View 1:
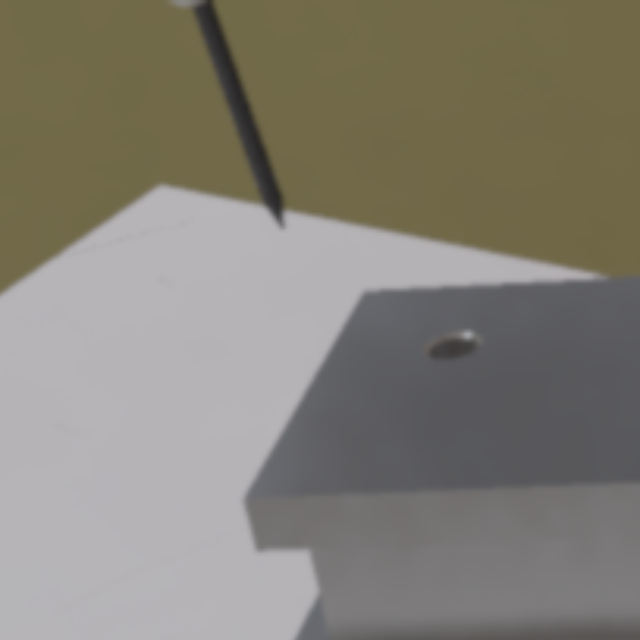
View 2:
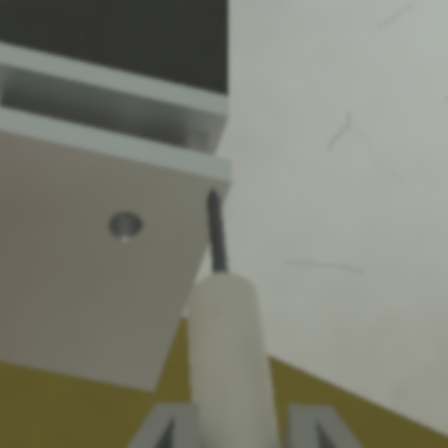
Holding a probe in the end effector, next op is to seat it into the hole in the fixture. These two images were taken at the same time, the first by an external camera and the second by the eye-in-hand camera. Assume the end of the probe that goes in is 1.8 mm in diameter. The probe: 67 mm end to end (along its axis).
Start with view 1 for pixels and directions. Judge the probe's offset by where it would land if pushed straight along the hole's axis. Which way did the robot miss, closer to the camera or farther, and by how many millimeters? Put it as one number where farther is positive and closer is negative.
+12 mm
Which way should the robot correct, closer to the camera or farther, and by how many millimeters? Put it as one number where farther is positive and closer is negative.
-12 mm
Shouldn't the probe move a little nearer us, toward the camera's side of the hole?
Yes
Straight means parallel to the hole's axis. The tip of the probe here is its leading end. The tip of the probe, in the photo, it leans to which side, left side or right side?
right
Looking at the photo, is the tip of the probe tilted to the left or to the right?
To the right.
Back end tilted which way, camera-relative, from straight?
Away from the camera.
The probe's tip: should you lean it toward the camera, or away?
away
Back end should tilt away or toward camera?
toward
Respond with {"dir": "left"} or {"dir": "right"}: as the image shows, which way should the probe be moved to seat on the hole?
{"dir": "right"}
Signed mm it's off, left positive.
12 mm
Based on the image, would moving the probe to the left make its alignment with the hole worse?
Yes
